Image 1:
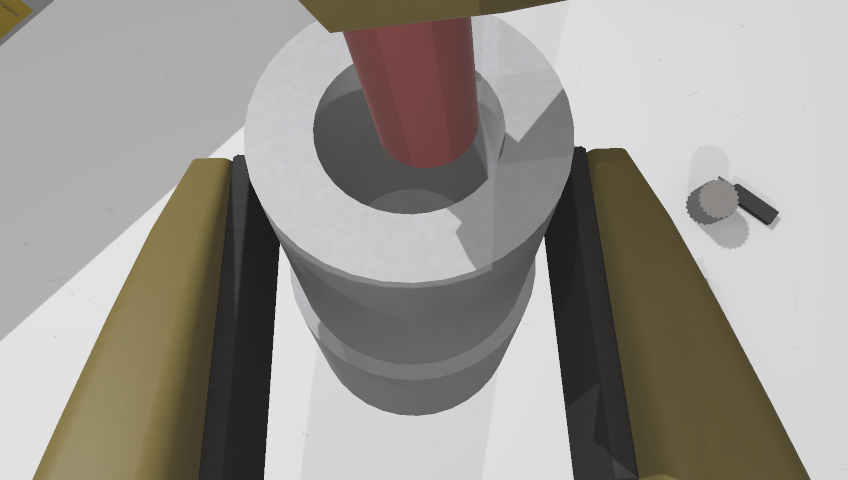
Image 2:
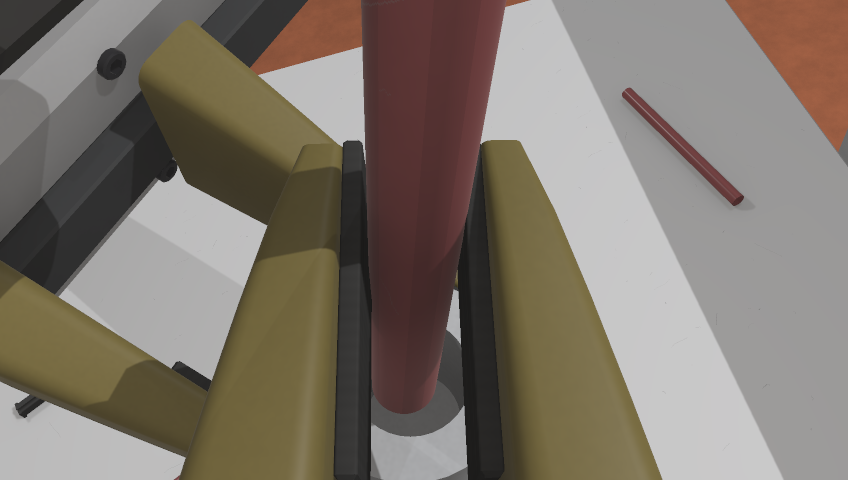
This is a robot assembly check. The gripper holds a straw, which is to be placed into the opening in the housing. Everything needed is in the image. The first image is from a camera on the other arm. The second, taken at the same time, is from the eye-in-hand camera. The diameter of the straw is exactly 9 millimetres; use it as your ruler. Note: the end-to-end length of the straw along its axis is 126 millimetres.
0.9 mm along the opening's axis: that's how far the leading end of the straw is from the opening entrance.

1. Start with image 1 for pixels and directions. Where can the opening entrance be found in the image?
(409, 126)
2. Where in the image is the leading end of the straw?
(427, 122)
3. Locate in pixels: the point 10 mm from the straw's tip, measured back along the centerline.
(413, 53)
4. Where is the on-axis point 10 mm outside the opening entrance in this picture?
(407, 57)
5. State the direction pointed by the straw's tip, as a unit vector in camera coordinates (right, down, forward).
[0.11, 0.36, 0.93]
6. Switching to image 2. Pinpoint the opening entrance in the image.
(410, 375)
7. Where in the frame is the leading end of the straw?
(403, 382)
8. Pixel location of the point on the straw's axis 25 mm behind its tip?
(410, 301)
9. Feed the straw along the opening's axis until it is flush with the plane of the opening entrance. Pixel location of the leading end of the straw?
(404, 384)
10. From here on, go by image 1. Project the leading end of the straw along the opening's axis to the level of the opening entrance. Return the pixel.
(427, 127)
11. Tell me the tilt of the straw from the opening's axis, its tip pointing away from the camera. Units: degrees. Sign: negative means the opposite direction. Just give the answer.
1
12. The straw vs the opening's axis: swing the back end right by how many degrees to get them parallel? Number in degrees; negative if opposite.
7
